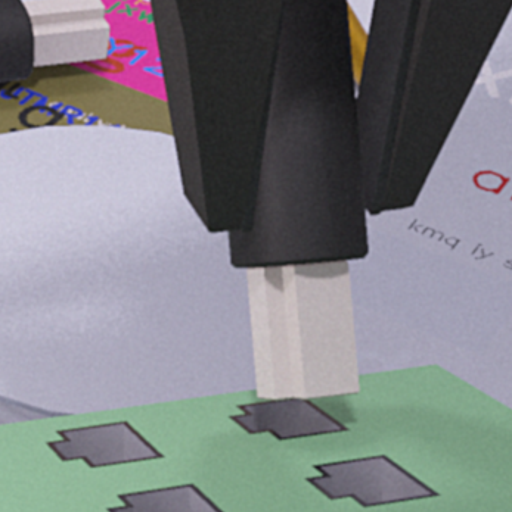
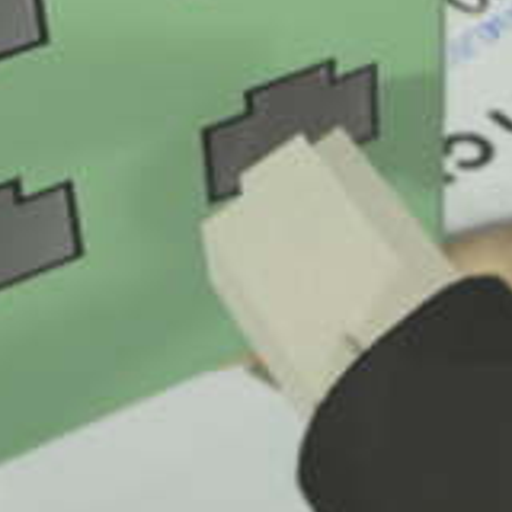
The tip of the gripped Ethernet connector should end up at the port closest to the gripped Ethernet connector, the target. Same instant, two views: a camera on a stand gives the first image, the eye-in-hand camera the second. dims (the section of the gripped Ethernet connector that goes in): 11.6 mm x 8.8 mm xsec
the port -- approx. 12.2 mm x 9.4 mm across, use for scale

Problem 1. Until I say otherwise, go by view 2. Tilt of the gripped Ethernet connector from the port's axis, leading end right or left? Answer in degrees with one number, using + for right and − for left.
-13.1
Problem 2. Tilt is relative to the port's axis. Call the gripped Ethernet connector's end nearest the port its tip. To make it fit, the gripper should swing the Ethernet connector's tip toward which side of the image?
Right
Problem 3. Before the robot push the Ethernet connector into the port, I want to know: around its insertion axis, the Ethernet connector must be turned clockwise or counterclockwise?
Clockwise
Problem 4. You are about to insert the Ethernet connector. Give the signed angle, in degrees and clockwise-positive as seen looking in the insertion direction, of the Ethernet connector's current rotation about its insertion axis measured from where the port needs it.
-2.0°
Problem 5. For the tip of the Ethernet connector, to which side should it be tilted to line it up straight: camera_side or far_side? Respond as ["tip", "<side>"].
["tip", "far_side"]
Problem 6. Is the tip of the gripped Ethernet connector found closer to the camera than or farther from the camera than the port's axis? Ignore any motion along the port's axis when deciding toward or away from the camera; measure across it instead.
Farther
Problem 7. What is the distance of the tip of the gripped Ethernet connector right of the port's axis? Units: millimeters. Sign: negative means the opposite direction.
-3.0
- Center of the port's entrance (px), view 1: (291, 417)
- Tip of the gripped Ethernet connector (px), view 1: (311, 394)
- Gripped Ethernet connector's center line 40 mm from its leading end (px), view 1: (280, 43)
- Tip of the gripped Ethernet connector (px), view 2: (273, 199)
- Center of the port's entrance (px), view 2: (292, 133)
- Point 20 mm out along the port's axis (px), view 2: (403, 397)
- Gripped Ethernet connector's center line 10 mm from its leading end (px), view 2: (356, 313)
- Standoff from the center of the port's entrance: 3.4 mm
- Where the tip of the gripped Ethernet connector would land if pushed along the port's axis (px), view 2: (258, 158)
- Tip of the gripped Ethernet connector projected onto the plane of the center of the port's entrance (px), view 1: (311, 423)
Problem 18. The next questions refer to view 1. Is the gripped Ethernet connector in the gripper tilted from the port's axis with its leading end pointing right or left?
Right
